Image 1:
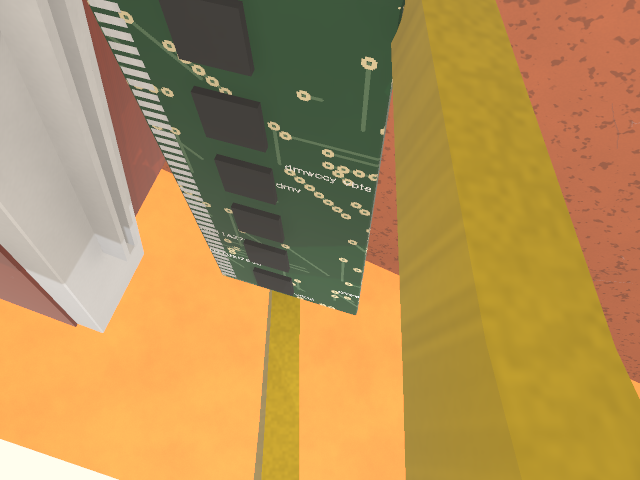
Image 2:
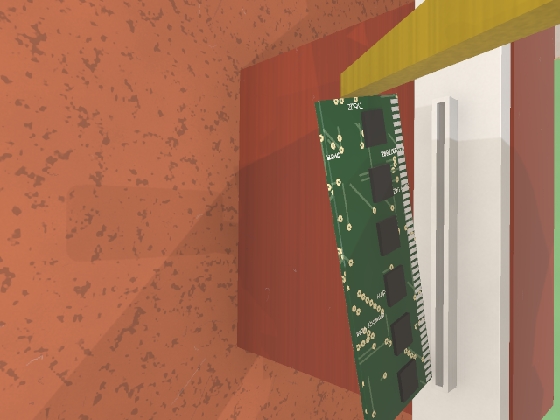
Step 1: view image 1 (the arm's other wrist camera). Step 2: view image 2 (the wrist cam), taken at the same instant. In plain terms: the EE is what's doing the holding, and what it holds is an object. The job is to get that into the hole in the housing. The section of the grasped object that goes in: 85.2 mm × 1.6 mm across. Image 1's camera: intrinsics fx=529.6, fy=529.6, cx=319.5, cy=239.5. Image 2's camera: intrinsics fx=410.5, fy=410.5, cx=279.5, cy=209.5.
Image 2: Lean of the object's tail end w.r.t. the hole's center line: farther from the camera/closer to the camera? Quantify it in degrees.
farther, 2°
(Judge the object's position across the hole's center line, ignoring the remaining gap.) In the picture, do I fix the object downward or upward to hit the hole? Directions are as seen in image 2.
Fix it downward in the picture.
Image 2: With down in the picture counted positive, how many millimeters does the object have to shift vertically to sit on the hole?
0.8 mm
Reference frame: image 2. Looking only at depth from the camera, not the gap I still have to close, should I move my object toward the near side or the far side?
Toward the near side.
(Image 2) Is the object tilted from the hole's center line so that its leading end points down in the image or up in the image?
up
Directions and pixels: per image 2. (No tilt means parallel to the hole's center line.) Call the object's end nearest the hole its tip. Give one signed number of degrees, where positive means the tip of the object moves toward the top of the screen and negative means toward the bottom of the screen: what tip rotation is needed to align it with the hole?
-14
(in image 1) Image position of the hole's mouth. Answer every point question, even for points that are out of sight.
(105, 162)
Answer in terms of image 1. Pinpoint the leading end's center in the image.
(176, 175)
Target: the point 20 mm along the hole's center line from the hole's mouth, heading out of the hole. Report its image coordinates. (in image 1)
(222, 210)
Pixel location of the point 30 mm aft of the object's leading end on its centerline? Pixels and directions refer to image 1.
(350, 224)
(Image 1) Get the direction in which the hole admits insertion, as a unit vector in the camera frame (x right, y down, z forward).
[-0.92, -0.38, -0.08]
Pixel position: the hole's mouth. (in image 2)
(439, 243)
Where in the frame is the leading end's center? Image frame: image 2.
(413, 243)
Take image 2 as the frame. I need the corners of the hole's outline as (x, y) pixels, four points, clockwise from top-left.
(436, 107), (444, 105), (442, 383), (435, 380)
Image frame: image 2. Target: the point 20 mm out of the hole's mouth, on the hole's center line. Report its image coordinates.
(406, 246)
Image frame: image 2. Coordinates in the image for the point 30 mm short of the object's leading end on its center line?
(352, 279)
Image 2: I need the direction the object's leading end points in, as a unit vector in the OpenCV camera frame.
[0.71, -0.24, 0.67]
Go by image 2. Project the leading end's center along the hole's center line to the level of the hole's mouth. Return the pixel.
(430, 241)
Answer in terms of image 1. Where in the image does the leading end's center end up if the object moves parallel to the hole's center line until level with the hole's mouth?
(114, 150)
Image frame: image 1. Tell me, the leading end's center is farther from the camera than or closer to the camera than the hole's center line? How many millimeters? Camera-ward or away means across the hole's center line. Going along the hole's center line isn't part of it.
farther, 1.5 mm
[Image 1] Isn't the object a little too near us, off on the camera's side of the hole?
No
